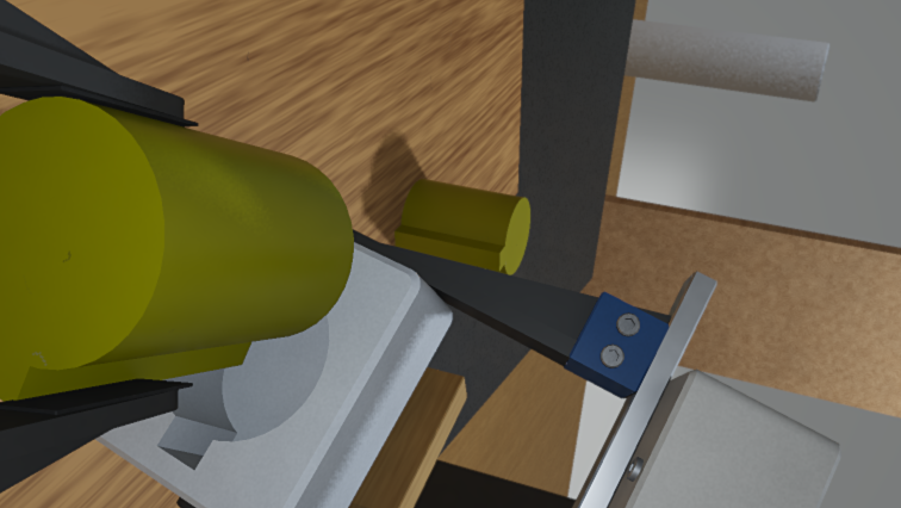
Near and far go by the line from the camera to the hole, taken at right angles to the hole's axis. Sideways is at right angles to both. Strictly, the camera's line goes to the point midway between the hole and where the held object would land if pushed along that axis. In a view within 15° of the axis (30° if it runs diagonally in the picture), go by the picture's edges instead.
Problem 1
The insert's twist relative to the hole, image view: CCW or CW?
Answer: CW
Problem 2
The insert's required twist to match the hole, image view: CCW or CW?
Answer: CCW
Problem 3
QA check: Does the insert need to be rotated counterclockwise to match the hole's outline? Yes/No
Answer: Yes
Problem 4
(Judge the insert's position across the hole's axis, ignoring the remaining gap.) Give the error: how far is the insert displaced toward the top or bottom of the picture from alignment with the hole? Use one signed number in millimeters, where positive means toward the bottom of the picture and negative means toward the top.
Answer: -21.2 mm
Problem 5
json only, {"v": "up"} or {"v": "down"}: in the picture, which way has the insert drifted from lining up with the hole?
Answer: {"v": "up"}
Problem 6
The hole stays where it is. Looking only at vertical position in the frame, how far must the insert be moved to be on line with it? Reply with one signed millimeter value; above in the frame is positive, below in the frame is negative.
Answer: -21.2 mm
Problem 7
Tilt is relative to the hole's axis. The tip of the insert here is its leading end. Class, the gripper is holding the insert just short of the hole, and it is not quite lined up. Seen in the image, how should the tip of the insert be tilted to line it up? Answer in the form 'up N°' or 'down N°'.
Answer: down 19°
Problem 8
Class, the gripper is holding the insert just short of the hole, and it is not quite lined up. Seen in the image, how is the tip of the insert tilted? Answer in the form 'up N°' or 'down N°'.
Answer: up 19°
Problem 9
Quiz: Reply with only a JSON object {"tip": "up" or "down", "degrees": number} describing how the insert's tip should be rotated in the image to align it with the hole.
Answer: {"tip": "down", "degrees": 19}
